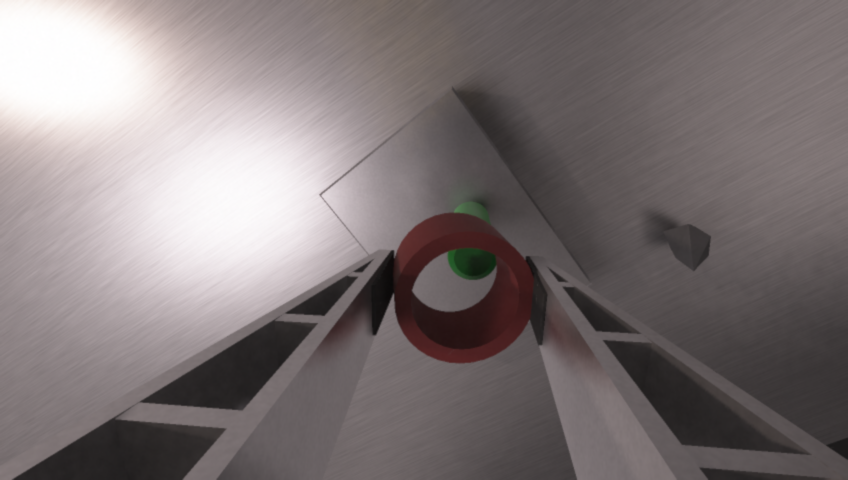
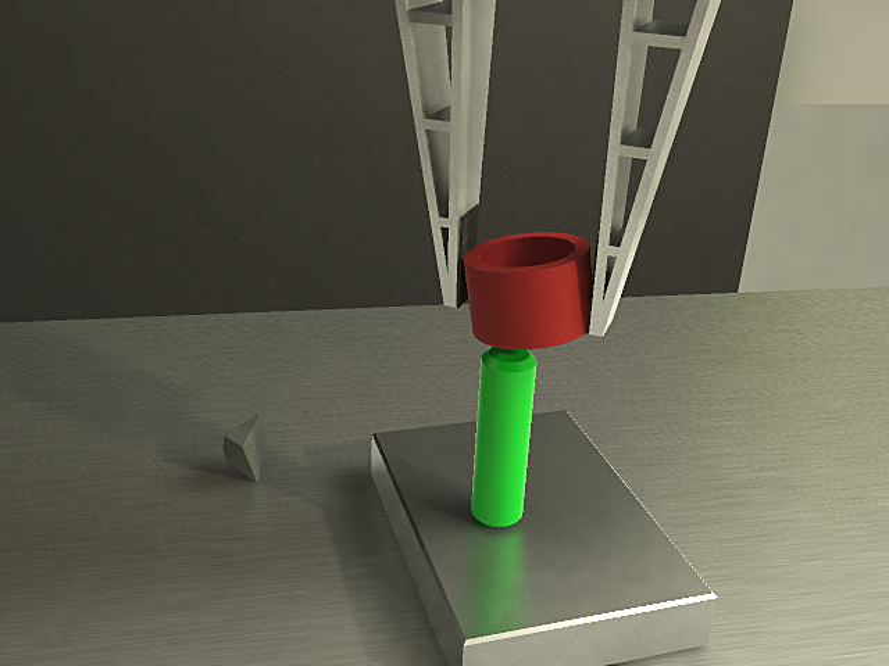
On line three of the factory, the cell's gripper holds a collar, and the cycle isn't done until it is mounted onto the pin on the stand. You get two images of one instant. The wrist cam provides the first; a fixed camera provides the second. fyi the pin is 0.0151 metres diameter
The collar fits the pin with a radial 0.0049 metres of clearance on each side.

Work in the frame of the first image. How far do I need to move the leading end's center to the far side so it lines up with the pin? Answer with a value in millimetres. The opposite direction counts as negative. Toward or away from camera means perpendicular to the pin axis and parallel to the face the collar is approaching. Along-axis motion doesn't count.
0
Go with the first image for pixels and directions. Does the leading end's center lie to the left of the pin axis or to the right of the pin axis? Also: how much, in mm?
6 mm left
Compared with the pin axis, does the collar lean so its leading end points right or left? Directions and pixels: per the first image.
left
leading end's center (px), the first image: (452, 270)
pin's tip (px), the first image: (472, 258)
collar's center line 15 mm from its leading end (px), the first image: (461, 291)
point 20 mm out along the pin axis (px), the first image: (474, 283)
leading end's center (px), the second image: (533, 325)
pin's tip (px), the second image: (509, 353)
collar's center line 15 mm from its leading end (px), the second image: (528, 271)
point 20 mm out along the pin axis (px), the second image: (514, 284)
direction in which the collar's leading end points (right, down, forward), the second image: [0.12, 0.92, 0.37]
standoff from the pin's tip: 9 mm
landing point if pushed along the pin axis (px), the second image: (530, 356)
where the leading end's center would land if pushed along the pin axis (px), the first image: (453, 259)
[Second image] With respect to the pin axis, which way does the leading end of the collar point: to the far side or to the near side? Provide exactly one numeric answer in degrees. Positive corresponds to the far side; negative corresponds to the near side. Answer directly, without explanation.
-3
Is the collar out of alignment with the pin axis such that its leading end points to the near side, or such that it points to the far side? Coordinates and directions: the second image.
near side
